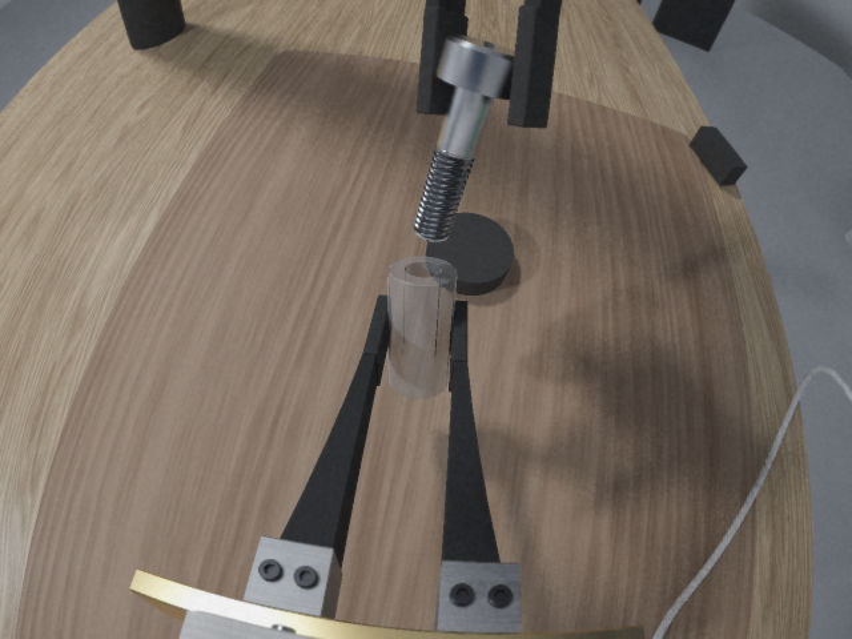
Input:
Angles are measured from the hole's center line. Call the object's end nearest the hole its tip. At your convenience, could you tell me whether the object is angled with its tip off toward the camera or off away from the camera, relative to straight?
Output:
Away
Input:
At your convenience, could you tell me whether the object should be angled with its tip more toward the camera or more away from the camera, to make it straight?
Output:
Toward
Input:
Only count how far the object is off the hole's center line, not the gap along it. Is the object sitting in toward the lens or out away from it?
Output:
in
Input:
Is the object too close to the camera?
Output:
Yes.
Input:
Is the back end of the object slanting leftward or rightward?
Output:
It slants rightward.
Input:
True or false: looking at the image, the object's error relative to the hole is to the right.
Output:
True
